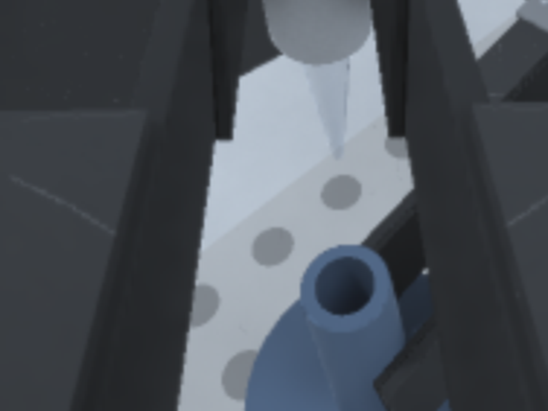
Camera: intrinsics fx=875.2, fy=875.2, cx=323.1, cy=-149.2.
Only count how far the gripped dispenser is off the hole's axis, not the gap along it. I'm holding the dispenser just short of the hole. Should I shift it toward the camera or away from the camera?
I should shift it away from the camera.
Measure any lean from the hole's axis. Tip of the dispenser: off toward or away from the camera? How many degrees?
Away, 11°
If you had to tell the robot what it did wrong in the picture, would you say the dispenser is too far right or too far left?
I'd say it's too far right.
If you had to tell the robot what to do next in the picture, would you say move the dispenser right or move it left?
I'd say move it left.
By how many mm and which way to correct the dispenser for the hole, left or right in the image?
5.3 mm left
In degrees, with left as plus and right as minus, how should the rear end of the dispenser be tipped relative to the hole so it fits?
+4°
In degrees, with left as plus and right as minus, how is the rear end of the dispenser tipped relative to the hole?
-4°
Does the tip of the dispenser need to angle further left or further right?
Further right
